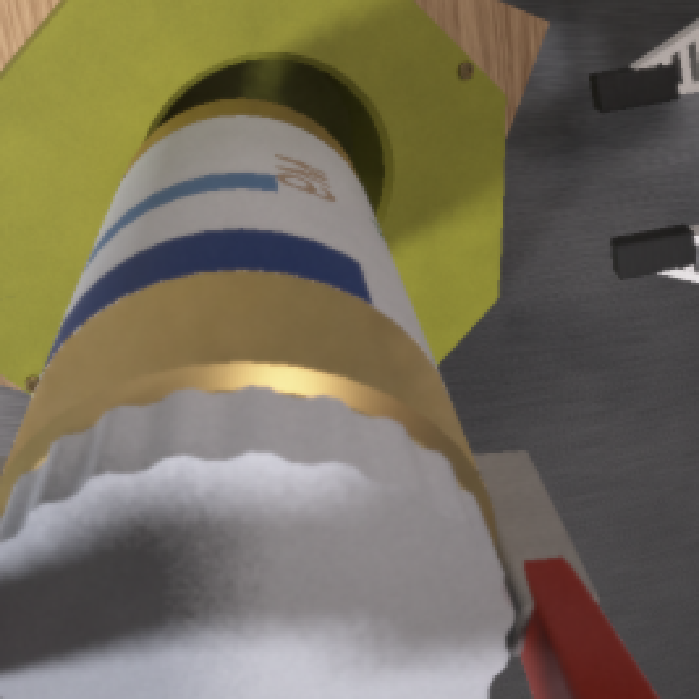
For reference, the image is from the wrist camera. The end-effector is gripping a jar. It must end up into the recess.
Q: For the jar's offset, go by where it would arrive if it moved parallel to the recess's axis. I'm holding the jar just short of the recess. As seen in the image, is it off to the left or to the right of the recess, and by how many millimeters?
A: To the left, 9 mm
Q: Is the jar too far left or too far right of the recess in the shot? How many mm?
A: Left, 9 mm
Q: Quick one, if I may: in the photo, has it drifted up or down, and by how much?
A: Down, 6 mm
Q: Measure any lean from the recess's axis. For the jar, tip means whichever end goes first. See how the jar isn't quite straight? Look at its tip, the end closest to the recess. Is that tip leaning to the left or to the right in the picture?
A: Right
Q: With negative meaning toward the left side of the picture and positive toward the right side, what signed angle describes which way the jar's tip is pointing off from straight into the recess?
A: +10°
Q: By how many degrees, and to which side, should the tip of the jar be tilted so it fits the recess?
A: 10° to the left
